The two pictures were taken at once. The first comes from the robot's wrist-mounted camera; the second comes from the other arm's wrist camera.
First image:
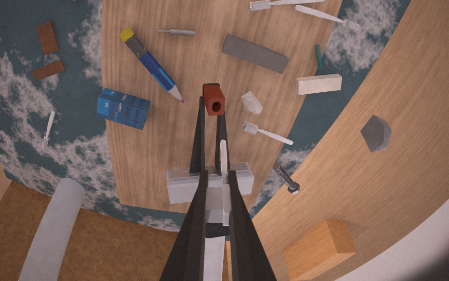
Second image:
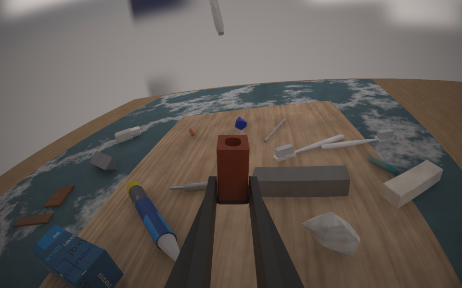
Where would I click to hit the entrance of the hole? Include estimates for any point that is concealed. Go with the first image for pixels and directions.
(216, 106)
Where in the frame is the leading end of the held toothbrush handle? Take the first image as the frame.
(222, 142)
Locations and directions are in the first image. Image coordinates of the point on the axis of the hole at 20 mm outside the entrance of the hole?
(220, 116)
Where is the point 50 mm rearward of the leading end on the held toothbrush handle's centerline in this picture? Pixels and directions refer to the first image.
(224, 168)
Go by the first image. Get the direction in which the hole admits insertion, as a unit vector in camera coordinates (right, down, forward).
[-0.22, -0.61, 0.76]
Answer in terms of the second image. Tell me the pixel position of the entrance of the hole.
(232, 141)
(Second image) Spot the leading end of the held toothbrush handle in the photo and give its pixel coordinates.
(221, 33)
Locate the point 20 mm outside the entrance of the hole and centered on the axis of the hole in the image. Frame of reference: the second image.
(233, 109)
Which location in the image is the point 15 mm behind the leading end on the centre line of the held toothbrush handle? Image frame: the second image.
(215, 10)
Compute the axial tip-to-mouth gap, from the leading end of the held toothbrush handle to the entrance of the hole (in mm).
63.3 mm
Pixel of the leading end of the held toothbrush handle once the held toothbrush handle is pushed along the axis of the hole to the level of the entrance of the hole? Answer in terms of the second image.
(222, 142)
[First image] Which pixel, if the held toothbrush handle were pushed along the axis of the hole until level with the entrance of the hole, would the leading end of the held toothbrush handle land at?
(210, 107)
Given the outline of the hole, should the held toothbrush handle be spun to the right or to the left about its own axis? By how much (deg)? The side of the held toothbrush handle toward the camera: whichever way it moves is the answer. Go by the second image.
Unclear from this view: probably between 6° left and 23° right. I'd look again from closer, or from another side.
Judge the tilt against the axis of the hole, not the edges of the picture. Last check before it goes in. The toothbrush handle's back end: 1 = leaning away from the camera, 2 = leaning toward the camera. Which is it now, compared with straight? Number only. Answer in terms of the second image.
1
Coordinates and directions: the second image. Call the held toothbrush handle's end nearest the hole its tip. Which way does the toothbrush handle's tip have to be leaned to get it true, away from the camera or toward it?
Away
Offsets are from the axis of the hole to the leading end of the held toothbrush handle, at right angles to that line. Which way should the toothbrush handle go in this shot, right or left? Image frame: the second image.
It should go right.
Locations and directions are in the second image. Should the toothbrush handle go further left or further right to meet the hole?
right
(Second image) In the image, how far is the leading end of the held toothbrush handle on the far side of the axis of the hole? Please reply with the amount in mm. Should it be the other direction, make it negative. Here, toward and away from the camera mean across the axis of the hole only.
-0.7
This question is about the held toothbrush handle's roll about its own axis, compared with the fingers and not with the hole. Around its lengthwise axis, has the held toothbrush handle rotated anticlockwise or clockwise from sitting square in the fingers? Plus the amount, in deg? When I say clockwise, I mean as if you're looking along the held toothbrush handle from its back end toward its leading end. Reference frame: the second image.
Can't tell exactly from this view: somewhere between 24° clockwise and 5° anticlockwise. I'd look again from closer, or from another side.
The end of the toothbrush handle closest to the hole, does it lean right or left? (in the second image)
It leans right.
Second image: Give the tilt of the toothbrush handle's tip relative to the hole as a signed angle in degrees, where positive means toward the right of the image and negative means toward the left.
+12°
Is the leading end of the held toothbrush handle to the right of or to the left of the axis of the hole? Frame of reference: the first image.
Left
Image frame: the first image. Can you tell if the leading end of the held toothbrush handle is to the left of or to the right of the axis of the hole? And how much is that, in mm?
Left, 6.3 mm
